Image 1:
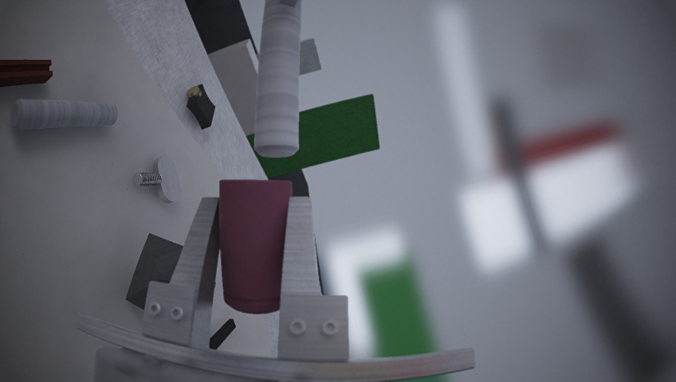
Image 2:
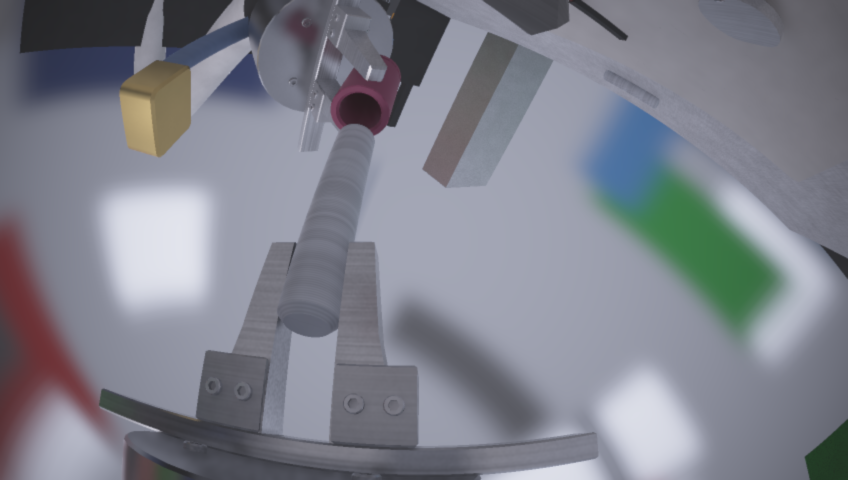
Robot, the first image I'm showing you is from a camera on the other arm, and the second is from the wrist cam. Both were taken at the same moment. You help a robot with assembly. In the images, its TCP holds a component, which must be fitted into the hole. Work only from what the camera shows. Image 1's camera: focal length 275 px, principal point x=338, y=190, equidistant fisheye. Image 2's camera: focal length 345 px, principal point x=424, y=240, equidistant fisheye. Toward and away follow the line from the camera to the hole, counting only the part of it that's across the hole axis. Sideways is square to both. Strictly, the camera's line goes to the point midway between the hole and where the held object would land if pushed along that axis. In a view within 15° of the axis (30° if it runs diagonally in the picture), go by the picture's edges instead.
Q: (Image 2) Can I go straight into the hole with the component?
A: No. Tilt the component's rear end 2 deg to the left and 3 deg away from the viewer, pivoting on its tip. Shift the component 2.8 mm to the left and 6.1 mm toward the viewer. Then slide it straight in.

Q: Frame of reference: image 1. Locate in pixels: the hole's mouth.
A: x=255, y=180

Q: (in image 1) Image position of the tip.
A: x=276, y=154

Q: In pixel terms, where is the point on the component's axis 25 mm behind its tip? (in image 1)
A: x=277, y=86

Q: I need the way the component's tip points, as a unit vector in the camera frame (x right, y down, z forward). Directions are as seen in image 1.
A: [0.02, 1.00, -0.03]

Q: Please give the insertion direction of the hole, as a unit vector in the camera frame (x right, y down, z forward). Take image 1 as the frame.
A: [-0.02, 1.00, 0.01]

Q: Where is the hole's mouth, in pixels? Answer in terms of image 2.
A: x=359, y=113

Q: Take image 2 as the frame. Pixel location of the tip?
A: x=356, y=138

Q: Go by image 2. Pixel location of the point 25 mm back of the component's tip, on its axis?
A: x=344, y=176

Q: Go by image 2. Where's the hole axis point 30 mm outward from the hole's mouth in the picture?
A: x=341, y=154

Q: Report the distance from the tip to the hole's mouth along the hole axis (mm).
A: 8.8

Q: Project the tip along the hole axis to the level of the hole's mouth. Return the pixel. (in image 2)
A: x=360, y=127

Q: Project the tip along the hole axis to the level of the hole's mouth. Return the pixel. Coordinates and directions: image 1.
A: x=275, y=181

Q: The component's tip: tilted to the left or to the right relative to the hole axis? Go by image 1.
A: Right

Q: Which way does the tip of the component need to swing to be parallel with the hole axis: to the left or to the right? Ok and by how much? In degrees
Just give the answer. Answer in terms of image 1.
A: 2 deg left
